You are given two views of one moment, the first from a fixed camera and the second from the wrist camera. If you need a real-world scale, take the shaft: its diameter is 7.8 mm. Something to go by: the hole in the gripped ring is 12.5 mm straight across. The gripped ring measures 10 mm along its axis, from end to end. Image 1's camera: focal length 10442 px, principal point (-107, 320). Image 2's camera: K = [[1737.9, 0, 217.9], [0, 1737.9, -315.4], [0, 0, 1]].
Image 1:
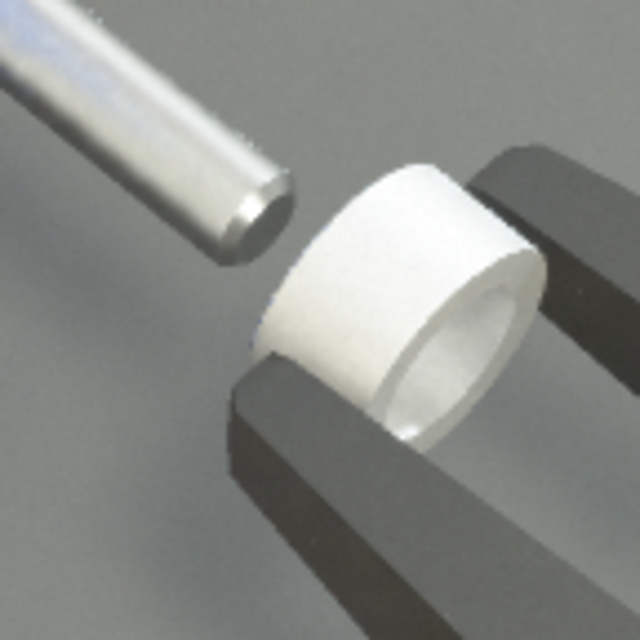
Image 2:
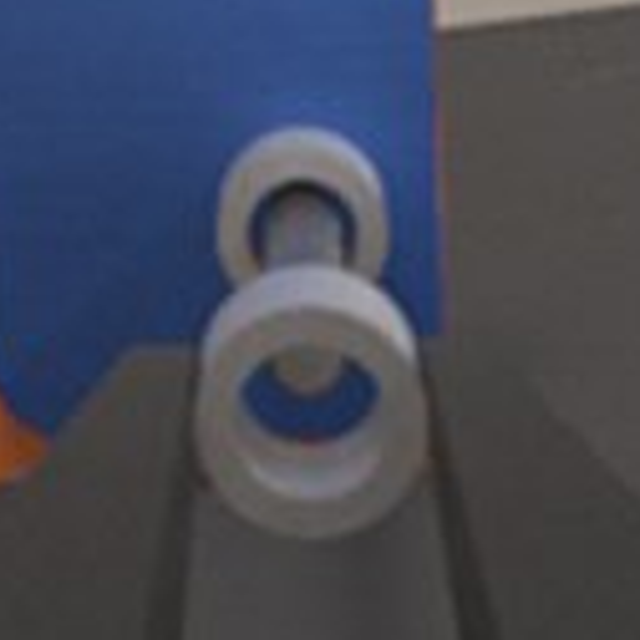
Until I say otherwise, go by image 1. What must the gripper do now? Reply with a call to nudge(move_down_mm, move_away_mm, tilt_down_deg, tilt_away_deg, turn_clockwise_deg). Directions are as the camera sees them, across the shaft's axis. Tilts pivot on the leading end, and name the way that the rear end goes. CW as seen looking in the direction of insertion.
nudge(0.8, 1.2, 0, 0, 0)
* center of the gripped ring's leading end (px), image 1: (343, 276)
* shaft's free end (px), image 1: (265, 228)
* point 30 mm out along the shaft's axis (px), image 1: (602, 501)
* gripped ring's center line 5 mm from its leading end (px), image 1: (398, 321)
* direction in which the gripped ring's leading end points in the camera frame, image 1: [-0.72, -0.60, 0.36]
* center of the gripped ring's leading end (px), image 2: (309, 373)
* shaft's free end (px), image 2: (307, 360)
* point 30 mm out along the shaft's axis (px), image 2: (313, 520)
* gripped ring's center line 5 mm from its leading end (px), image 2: (310, 397)
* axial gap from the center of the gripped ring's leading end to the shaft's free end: 6.8 mm
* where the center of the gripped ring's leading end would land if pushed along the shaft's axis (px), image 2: (307, 344)
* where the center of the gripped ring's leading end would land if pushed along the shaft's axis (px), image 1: (267, 215)
